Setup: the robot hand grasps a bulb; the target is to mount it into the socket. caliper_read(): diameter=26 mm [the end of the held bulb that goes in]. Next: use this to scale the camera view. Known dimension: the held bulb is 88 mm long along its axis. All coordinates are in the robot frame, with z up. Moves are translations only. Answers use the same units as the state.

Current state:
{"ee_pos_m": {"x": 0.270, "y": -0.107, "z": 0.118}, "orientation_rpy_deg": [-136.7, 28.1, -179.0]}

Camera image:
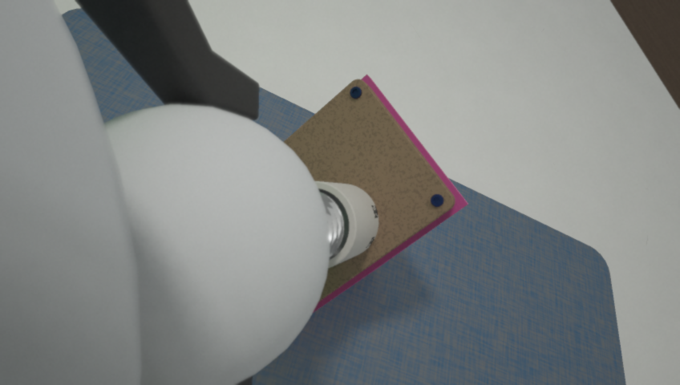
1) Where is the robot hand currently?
{"x": 0.270, "y": -0.107, "z": 0.118}
